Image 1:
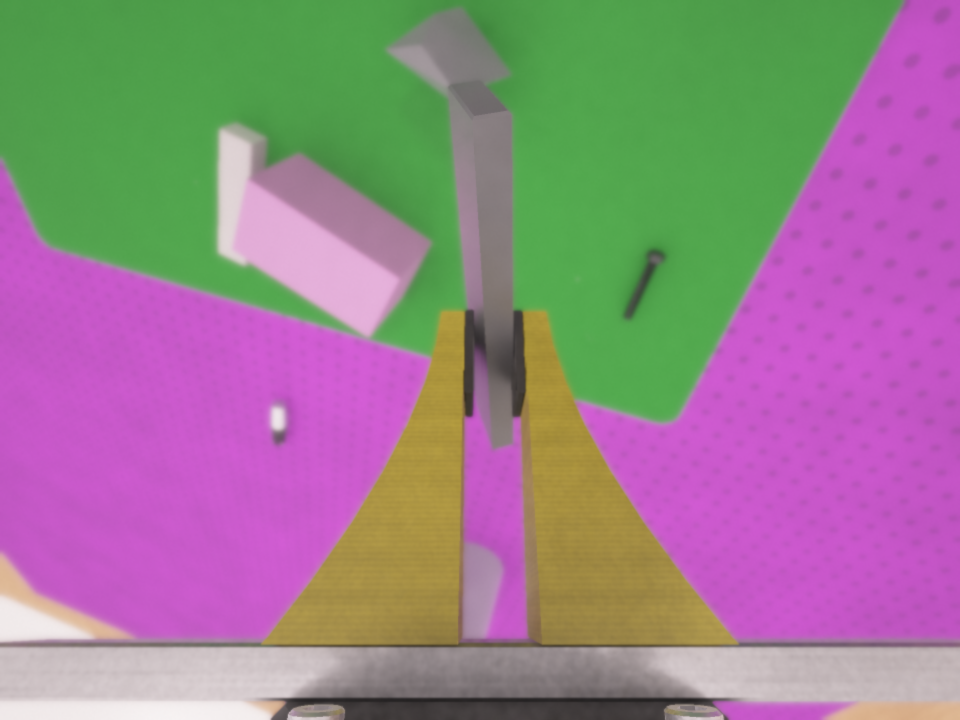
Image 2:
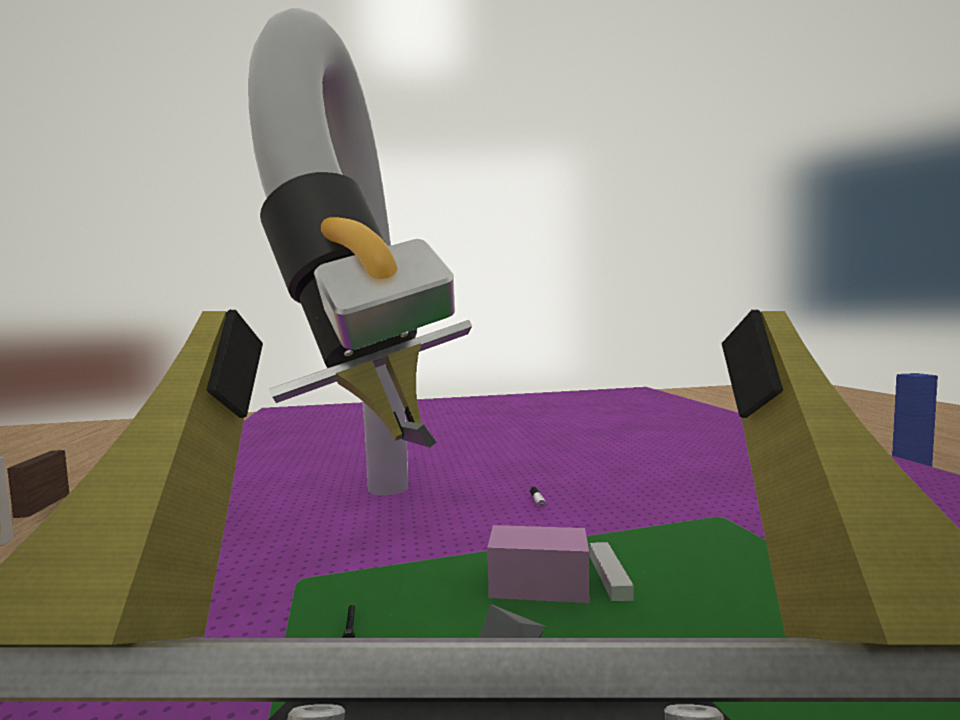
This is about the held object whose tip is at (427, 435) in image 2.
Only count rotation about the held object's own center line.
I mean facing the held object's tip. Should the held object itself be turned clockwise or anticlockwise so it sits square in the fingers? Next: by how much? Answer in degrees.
clockwise, 16°
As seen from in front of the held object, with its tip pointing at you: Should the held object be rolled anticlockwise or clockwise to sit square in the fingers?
clockwise
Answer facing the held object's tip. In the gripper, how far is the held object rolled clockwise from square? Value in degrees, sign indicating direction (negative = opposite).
-16
